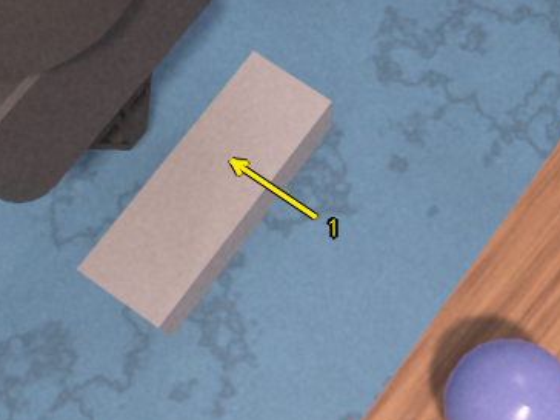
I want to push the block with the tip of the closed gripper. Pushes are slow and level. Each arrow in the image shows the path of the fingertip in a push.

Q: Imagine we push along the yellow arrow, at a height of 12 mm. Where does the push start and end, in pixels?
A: From (314, 216) to (232, 161)

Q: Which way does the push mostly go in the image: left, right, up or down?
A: left

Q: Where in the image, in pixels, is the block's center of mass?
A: (212, 192)

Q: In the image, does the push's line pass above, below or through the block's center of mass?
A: Above it

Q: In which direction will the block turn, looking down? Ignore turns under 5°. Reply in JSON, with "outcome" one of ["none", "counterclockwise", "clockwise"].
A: {"outcome": "counterclockwise"}
